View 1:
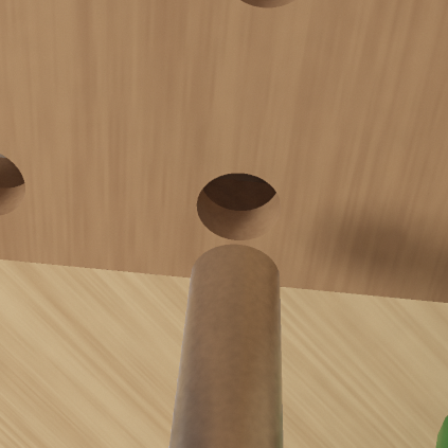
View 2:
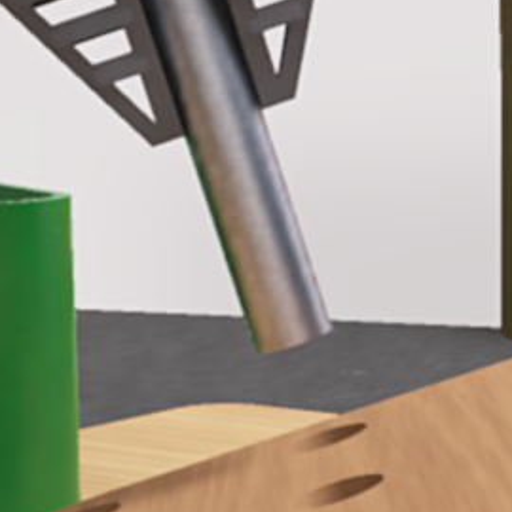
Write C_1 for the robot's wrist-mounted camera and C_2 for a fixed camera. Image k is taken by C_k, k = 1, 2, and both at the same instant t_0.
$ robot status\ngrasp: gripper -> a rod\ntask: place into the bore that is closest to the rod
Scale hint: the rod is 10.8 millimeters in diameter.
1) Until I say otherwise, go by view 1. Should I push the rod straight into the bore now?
Yes. It's lined up and straight, so push it straight in.
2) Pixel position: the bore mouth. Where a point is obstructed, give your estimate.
[238, 207]
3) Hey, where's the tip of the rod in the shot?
[235, 278]
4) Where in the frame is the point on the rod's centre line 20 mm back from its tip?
[227, 419]
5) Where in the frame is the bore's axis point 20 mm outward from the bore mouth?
[233, 314]
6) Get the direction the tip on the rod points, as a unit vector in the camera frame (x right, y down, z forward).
[0.06, -0.52, 0.85]
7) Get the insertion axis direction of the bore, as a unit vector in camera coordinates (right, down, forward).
[0.05, -0.52, 0.85]
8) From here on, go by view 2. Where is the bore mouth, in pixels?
[326, 438]
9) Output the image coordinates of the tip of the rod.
[293, 339]
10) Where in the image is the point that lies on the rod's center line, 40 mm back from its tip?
[198, 47]
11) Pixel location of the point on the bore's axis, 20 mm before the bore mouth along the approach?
[279, 297]
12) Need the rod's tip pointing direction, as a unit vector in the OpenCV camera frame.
[0.32, 0.93, 0.20]
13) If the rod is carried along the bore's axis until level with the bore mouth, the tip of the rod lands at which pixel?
[326, 438]
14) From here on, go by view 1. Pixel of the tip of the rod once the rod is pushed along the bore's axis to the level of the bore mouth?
[238, 208]
